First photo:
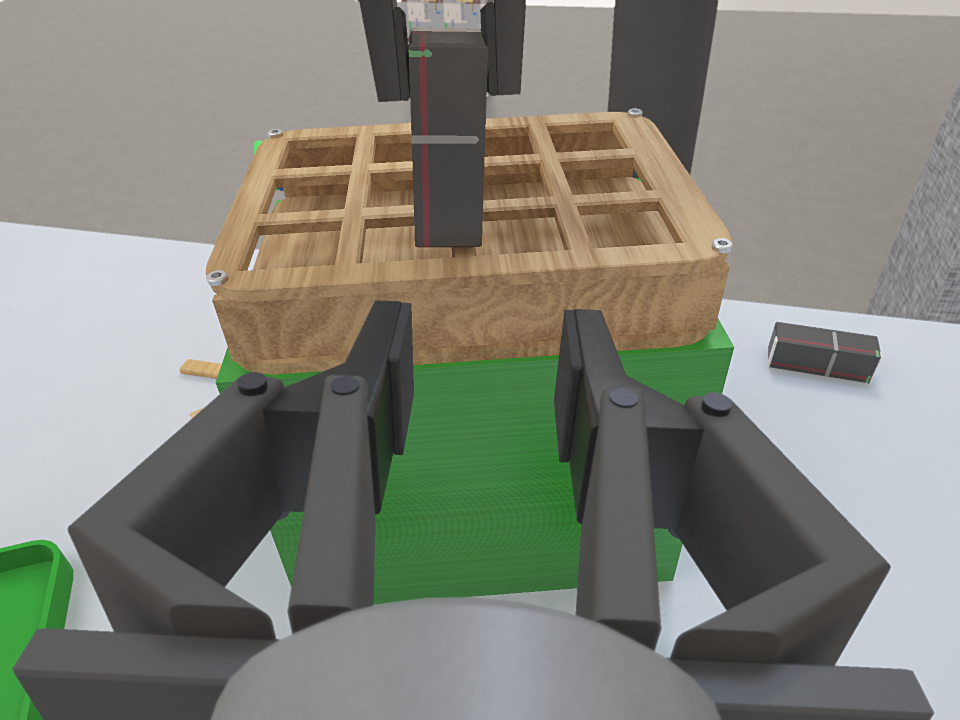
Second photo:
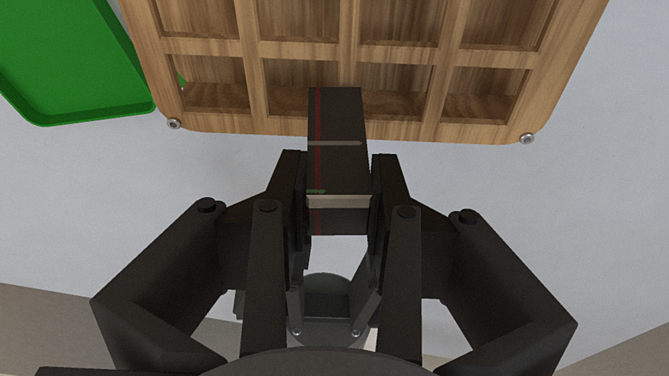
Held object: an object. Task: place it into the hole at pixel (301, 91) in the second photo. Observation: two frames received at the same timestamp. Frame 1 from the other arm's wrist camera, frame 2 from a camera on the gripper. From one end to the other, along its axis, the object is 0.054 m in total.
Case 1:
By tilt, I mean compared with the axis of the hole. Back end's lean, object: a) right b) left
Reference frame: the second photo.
a

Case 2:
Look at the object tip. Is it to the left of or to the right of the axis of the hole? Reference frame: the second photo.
Right

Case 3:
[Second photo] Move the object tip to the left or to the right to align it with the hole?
Left

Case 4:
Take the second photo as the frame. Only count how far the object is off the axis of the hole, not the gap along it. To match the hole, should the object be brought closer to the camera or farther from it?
Closer

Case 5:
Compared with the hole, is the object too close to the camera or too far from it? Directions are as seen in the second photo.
Too far

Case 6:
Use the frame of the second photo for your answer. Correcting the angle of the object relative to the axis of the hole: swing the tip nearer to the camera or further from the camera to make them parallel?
Nearer

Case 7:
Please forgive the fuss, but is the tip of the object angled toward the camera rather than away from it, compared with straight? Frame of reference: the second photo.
No

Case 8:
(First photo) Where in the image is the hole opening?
(406,235)

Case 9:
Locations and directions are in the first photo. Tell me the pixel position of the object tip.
(447,233)

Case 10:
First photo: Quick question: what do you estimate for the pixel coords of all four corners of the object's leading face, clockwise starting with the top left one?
(417,221), (475,220), (478,247), (417,247)

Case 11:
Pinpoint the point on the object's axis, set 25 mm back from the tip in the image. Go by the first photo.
(447,149)

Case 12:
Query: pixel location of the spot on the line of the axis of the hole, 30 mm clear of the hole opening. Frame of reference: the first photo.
(395,138)

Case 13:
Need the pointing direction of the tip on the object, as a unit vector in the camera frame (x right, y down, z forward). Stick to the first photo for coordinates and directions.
[-0.03, 0.81, 0.59]

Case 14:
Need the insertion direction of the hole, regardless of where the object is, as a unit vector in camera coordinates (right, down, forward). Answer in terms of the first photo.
[0.03, 0.77, 0.64]

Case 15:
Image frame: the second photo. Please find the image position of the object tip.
(334,106)

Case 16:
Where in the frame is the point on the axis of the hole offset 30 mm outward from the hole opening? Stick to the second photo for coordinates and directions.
(293,149)

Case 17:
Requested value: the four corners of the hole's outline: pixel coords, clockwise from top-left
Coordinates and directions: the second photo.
(262,59), (338,62), (336,119), (268,116)

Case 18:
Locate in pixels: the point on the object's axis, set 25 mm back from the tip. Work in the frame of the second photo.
(335,152)

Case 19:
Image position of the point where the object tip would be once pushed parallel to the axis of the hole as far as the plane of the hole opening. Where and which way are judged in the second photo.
(334,102)

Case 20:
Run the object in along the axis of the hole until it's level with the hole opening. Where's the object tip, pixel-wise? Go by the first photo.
(447,240)
